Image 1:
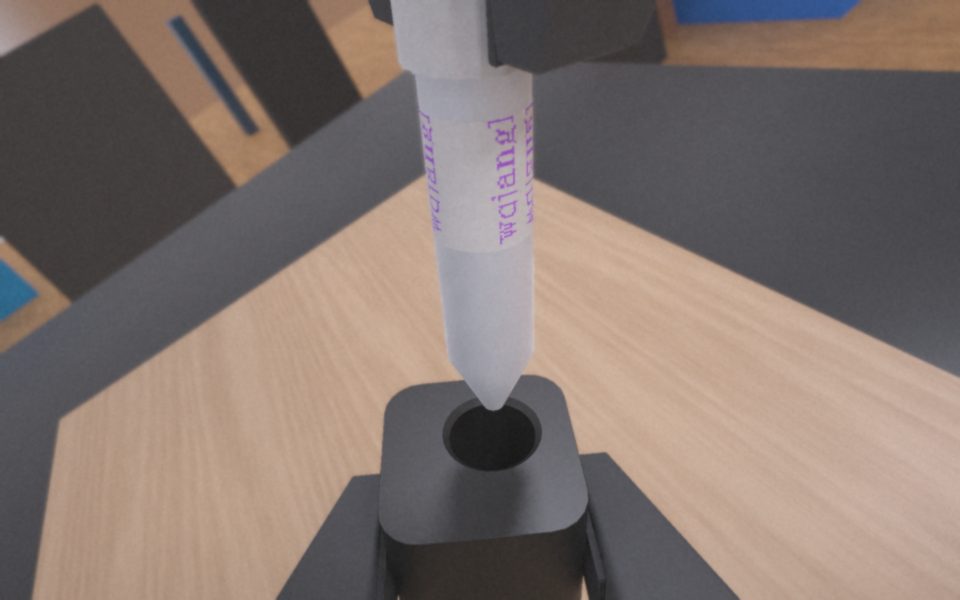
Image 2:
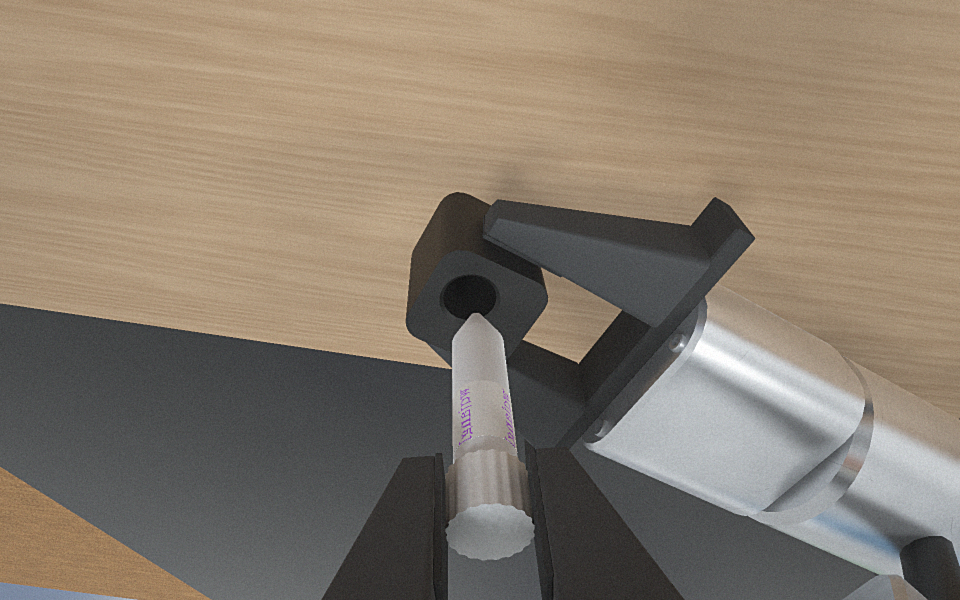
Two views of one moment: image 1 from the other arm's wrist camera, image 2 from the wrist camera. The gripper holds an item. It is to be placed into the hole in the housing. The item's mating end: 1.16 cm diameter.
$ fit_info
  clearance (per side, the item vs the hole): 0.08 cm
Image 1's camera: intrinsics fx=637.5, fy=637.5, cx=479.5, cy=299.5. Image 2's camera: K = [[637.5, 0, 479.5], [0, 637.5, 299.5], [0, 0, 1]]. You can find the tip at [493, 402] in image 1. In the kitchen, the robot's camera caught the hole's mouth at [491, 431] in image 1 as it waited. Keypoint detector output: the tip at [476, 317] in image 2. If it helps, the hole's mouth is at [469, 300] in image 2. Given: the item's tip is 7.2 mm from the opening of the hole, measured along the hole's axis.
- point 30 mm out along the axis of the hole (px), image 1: [480, 266]
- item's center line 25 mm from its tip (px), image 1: [484, 255]
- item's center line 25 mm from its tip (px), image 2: [480, 388]
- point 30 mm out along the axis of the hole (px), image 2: [474, 381]
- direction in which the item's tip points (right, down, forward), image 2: [-0.04, -0.56, 0.83]
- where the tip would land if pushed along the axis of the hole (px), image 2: [474, 300]
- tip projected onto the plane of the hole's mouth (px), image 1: [495, 436]
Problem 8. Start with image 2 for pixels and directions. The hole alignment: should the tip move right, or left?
left
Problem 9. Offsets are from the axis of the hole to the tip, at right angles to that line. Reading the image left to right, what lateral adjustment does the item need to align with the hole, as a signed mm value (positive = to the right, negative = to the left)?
-1.2 mm
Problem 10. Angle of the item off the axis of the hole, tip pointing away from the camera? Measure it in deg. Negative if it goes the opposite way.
0.2
